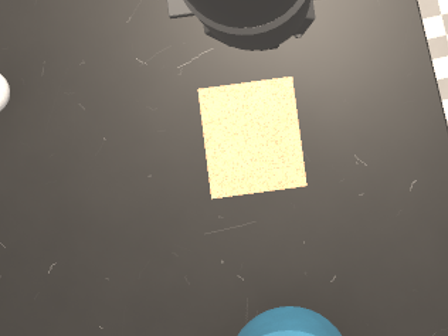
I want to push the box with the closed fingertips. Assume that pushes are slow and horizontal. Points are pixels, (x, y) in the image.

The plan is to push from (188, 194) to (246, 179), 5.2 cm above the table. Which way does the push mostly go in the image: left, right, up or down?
right

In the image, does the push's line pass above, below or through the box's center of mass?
Below it

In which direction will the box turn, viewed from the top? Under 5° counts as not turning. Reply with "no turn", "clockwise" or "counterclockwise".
counterclockwise
